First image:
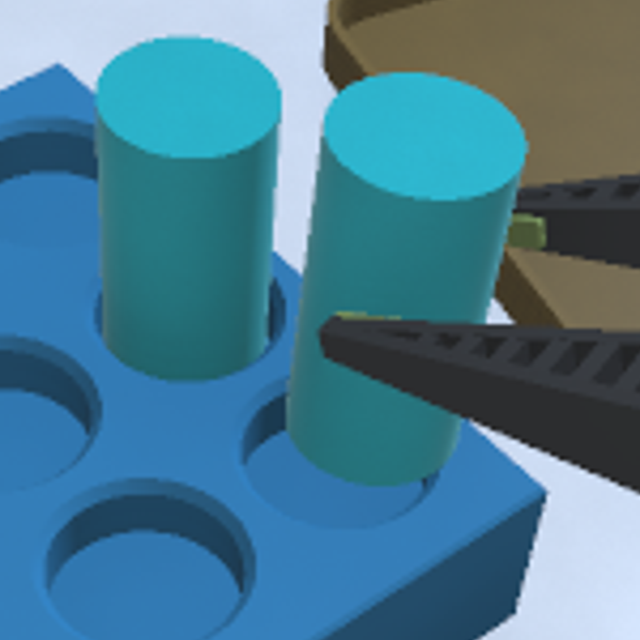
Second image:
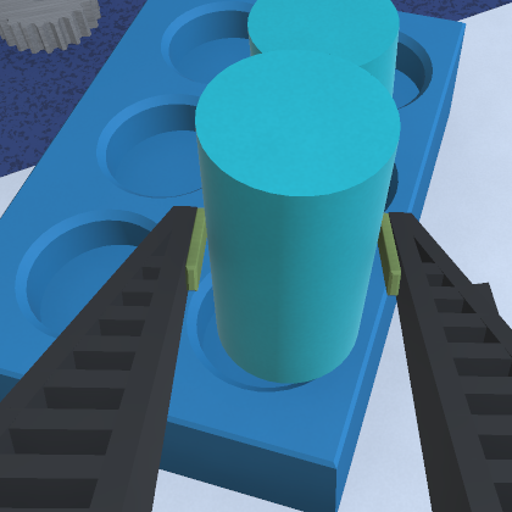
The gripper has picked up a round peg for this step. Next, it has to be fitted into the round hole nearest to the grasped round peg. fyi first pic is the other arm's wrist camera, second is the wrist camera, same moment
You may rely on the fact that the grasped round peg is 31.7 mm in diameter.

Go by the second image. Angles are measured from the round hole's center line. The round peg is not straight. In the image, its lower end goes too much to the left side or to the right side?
left
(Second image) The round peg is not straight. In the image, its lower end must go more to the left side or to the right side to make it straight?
right
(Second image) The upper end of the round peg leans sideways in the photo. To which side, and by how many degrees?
Right, 4°
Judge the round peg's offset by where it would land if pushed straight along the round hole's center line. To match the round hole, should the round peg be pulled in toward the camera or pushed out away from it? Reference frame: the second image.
Pushed out
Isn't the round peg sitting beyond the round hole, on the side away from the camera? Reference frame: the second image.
No
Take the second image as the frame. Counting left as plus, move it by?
4 mm
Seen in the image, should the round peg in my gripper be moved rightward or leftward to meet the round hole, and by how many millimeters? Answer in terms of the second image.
Leftward, 4 mm
